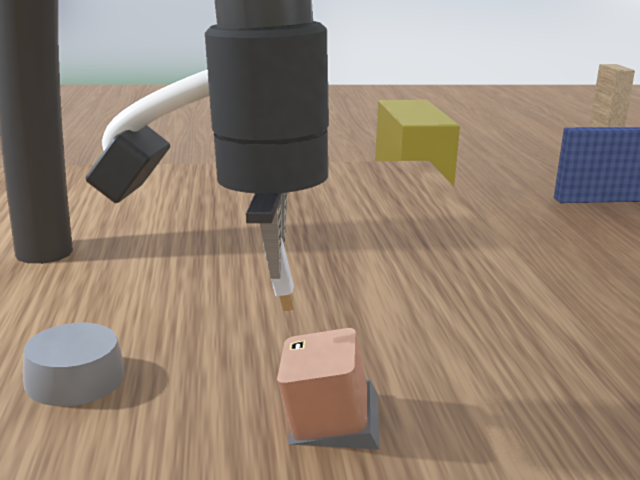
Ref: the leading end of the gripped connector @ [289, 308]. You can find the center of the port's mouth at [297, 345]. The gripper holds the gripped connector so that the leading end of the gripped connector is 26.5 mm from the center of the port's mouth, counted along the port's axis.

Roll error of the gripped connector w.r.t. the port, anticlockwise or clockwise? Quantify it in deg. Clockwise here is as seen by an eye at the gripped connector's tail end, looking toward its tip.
Can't tell exactly from this view: probably between 7° clockwise and 30° anticlockwise. A closer look or another angle would help.
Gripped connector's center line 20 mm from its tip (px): [281, 280]
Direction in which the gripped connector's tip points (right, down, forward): [0.21, 0.91, 0.37]
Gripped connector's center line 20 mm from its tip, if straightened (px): [282, 279]
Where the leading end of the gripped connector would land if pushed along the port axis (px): [297, 344]
